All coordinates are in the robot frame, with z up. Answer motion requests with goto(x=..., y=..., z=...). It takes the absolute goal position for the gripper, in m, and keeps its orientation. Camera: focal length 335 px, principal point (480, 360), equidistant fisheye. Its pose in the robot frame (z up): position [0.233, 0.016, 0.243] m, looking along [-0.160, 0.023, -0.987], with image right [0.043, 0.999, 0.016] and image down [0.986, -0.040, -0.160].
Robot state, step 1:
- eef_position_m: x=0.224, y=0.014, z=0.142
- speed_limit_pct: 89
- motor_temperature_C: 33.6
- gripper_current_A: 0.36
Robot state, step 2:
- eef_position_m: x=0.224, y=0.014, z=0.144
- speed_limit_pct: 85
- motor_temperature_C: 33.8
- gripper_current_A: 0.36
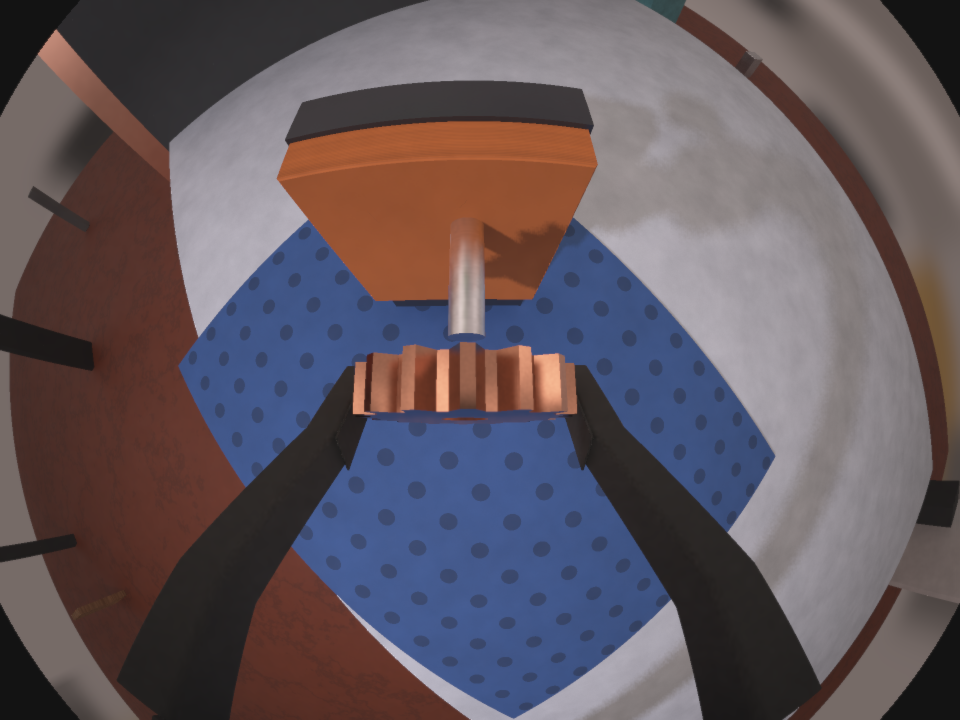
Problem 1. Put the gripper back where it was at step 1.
goto(x=0.224, y=0.014, z=0.142)
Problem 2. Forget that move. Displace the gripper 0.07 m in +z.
goto(x=0.224, y=0.014, z=0.214)
